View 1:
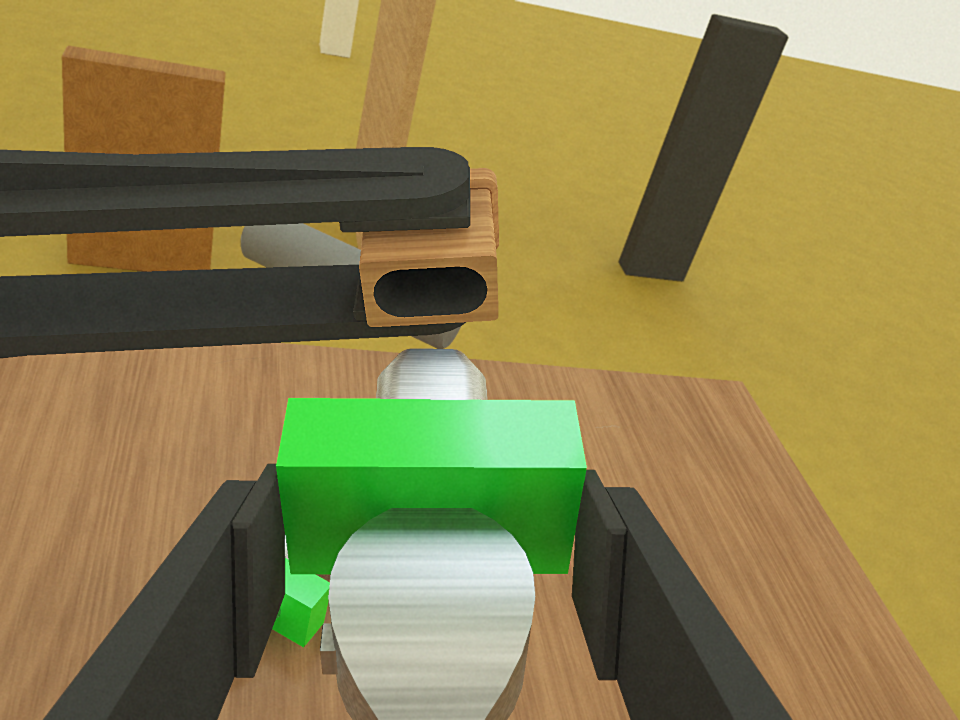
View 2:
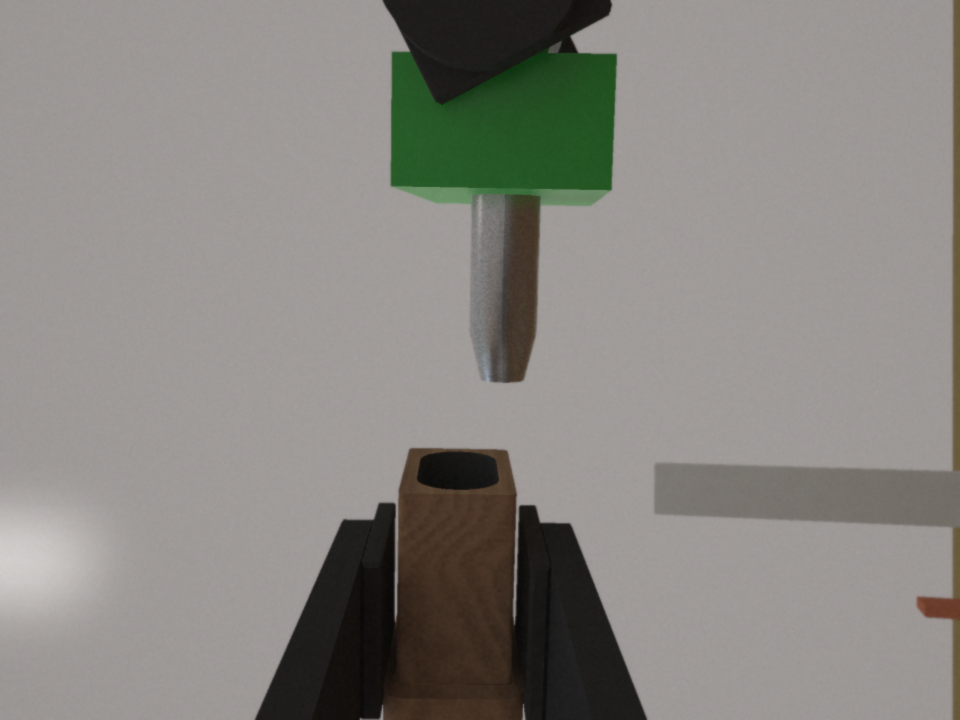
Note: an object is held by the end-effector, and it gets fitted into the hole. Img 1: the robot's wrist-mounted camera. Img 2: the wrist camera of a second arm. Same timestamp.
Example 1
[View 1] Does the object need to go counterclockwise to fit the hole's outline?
Yes
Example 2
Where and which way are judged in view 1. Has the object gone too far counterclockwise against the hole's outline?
No
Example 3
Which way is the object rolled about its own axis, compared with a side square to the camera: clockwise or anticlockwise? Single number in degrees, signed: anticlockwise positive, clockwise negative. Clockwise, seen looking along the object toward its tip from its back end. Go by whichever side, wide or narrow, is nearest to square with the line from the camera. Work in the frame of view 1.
-1
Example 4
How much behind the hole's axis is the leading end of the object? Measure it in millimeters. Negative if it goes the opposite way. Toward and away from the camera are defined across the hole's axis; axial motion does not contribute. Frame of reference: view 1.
5.4
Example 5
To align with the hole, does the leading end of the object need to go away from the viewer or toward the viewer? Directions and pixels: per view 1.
toward
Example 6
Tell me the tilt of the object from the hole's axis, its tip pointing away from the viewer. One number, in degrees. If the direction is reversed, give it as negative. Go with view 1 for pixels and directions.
0
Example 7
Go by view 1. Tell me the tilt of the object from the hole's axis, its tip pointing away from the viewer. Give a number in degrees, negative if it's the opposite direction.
0
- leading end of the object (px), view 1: (431, 361)
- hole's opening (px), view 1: (430, 292)
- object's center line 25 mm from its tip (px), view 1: (431, 469)
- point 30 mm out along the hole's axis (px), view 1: (430, 409)
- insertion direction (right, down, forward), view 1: [-0.04, -0.64, 0.77]
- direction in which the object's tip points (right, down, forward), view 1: [-0.04, -0.64, 0.77]
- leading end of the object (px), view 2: (503, 375)
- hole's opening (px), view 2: (458, 469)
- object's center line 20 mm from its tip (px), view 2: (507, 214)
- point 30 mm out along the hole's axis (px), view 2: (463, 231)
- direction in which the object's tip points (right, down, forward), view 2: [-0.02, 0.99, 0.13]
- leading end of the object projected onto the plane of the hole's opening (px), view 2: (500, 470)
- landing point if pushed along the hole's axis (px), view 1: (431, 317)
